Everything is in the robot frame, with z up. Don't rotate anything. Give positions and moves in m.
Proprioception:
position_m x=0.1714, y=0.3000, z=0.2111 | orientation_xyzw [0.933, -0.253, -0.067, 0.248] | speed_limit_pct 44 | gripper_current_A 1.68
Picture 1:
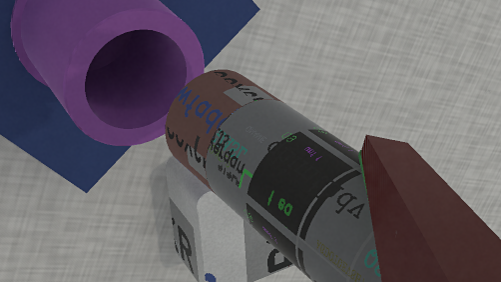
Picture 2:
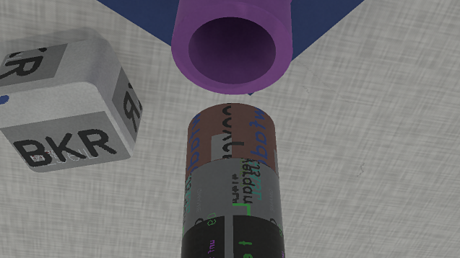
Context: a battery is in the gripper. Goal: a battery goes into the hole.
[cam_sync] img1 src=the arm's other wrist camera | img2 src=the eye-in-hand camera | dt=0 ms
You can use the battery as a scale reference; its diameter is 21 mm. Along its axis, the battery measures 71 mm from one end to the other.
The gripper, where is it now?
x=0.1714, y=0.3000, z=0.2111

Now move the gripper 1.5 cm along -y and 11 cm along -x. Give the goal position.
x=0.0614, y=0.2850, z=0.2111

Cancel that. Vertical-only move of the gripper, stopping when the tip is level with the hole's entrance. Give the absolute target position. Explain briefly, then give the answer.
Now at x=0.1714, y=0.3000, z=0.2111
Move by x=0.0000, y=0.0000, z=-0.0211
x: 0.1714 + 0.0000 = 0.1714
y: 0.3000 + 0.0000 = 0.3000
z: 0.2111 - 0.0211 = 0.1900
Answer: x=0.1714, y=0.3000, z=0.1900
